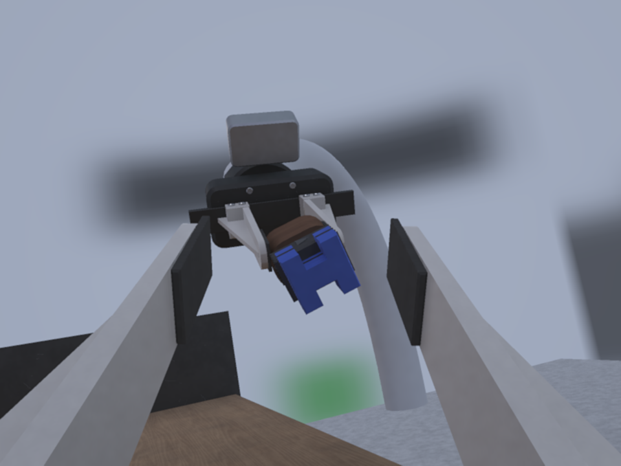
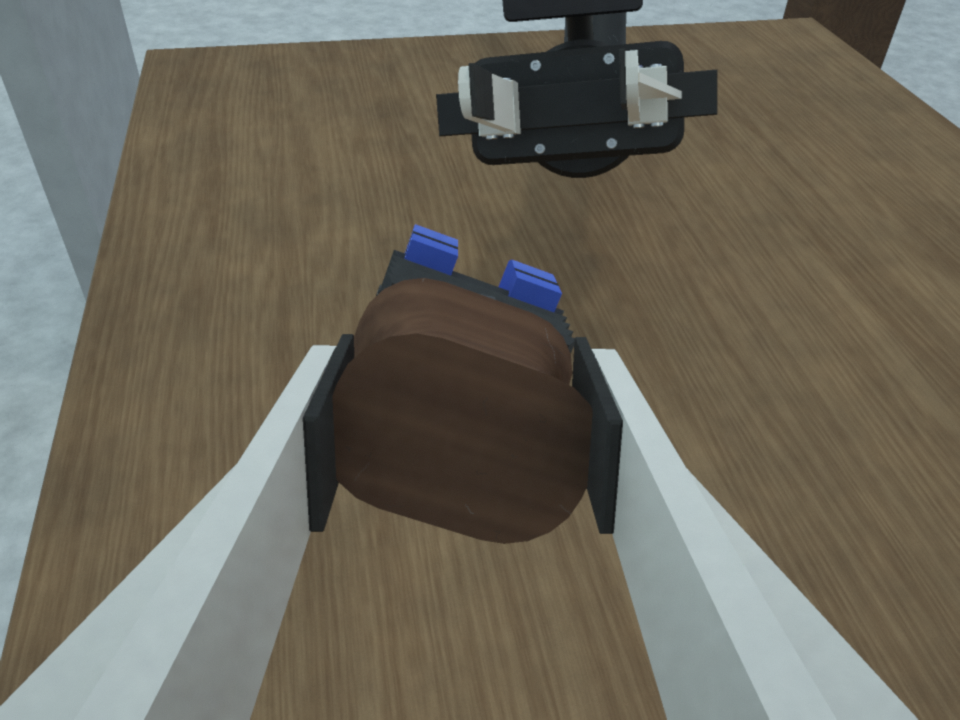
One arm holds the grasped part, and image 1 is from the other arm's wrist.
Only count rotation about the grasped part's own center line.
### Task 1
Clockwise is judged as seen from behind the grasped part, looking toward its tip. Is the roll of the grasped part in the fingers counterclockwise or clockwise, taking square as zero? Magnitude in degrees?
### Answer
20° clockwise
